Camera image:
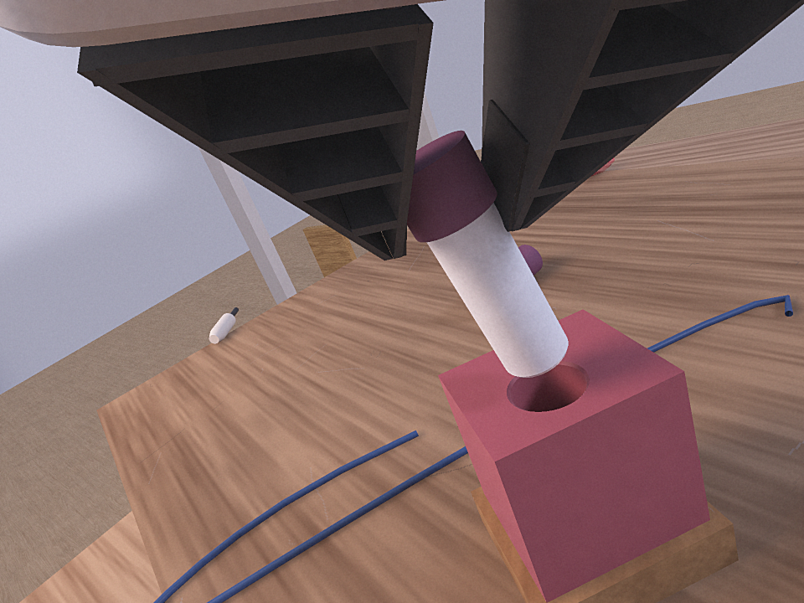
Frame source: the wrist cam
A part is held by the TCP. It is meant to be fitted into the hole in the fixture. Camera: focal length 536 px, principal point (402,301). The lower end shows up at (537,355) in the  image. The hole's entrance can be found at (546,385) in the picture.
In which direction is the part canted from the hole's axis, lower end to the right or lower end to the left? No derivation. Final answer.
right

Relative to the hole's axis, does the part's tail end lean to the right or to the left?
left

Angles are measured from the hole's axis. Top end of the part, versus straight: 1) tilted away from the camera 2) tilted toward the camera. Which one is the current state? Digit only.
2

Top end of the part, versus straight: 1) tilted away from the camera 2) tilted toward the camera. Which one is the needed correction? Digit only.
1
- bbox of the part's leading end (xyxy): [509, 335, 566, 377]
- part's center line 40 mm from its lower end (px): (446,199)
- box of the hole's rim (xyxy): [509, 362, 586, 409]
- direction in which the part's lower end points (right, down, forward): [0.52, 0.76, 0.39]
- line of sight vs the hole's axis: 55°

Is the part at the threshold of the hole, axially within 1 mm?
no
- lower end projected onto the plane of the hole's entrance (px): (546,384)
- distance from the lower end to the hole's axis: 0.2 mm
